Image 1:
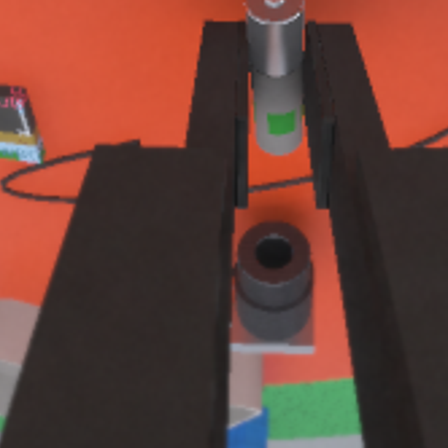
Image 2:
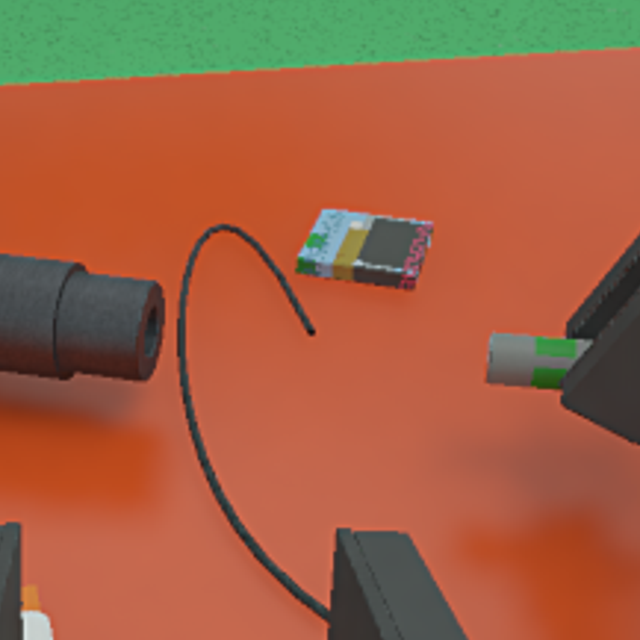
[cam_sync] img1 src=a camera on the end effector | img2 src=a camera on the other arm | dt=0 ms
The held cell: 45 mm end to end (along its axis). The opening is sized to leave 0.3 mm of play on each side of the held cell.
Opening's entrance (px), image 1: [273, 251]
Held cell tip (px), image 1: [279, 136]
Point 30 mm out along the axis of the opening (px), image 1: [273, 205]
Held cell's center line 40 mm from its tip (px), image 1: [275, 16]
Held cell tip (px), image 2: [487, 358]
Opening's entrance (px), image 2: [151, 332]
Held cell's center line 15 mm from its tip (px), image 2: [565, 364]
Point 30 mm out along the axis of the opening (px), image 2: [286, 349]
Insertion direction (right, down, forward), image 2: [-0.96, -0.14, 0.23]
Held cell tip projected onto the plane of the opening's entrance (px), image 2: [149, 315]
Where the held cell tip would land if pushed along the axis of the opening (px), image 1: [277, 266]

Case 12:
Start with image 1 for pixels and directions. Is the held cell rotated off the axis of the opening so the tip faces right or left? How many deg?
Right, 1 degree

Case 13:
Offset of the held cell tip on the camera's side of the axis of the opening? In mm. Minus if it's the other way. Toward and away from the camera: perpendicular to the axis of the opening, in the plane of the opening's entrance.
5.1

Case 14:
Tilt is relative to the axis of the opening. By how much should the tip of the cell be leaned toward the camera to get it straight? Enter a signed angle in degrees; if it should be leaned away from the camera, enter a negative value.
2°

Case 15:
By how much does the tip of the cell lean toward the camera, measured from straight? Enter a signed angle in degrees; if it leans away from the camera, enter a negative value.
-2°

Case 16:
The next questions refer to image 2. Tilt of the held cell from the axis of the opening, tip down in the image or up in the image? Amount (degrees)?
Down, 2 degrees
